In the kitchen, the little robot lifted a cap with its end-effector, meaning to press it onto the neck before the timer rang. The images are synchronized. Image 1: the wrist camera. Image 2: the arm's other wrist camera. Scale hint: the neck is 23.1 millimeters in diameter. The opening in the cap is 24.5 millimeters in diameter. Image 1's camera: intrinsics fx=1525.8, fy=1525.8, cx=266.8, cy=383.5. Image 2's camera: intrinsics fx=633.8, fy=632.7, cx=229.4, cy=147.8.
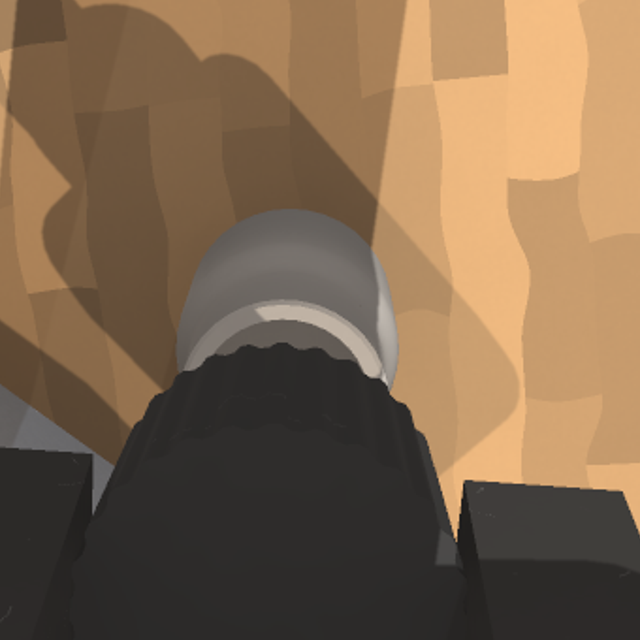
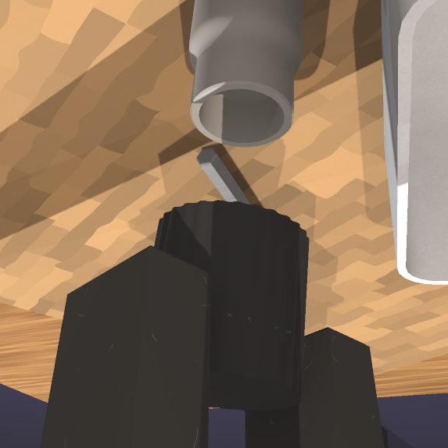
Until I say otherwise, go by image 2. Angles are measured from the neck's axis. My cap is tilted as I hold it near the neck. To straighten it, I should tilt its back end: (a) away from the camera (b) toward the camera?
b

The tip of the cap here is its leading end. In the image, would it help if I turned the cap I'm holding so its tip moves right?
No

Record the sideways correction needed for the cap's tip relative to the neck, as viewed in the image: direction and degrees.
Left, 3.1°
